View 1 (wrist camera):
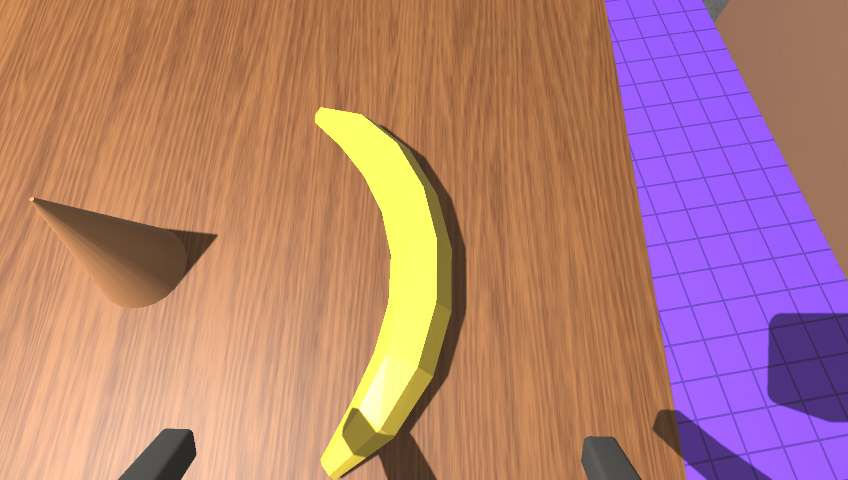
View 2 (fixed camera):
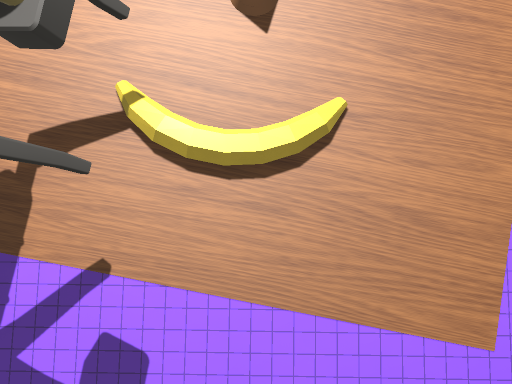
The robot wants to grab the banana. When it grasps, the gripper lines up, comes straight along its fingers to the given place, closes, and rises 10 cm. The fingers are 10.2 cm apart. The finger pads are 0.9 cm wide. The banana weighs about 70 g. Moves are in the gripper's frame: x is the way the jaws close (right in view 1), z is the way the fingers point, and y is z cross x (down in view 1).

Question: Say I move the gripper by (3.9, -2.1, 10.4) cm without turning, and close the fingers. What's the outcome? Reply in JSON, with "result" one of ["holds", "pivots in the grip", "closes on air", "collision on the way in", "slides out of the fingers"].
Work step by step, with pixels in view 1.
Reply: Open fingertips: (380, 246) and (605, 249)
Their height above the table: 1.4 cm
Way in: clear.
The fingers overlap it by 1.7 cm from their tips.
Width at the pads: 2.7 cm
Once gripped, the pads press on it head-on.
Weight: about 70 g
Center of mass: (396, 255)
The pads can hold that.
Answer: {"result": "holds"}

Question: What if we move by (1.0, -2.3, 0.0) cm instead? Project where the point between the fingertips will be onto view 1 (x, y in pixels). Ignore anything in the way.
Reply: (426, 371)

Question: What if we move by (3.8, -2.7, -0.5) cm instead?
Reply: (545, 371)
